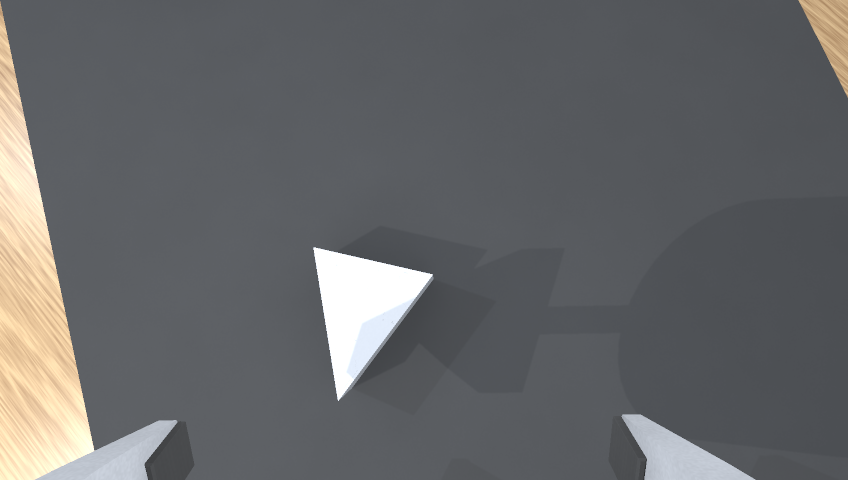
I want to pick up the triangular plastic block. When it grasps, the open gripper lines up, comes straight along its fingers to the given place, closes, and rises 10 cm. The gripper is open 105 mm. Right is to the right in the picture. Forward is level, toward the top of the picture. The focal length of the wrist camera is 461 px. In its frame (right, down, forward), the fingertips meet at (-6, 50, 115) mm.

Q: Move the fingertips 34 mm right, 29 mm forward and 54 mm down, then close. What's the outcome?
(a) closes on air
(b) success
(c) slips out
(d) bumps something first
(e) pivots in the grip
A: d
